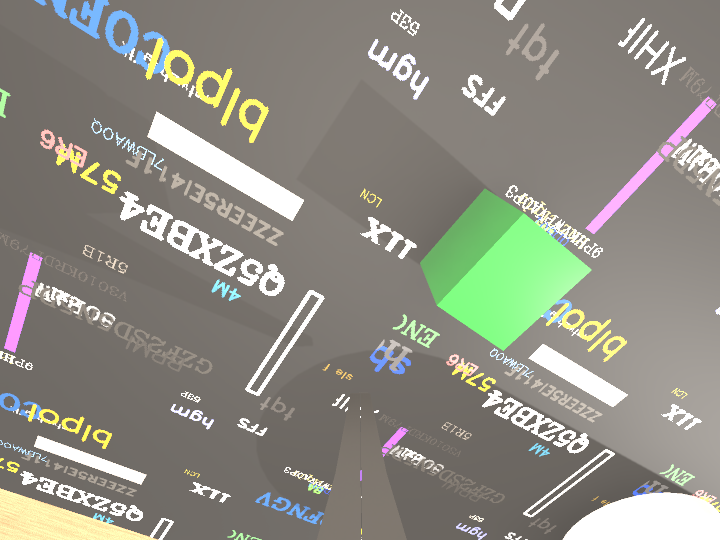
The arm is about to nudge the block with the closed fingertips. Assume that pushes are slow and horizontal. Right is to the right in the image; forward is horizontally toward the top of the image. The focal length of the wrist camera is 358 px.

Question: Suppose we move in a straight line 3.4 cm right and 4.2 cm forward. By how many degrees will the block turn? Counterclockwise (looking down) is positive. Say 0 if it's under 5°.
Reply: 0

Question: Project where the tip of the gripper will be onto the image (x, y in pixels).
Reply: (463, 296)

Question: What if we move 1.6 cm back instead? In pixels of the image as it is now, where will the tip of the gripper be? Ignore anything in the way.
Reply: (360, 426)

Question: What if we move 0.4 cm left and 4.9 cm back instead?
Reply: (350, 482)

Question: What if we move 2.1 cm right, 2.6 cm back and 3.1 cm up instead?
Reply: (423, 528)

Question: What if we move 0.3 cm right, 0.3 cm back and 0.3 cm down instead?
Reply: (368, 396)

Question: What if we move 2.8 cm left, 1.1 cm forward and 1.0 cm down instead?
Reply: (287, 356)
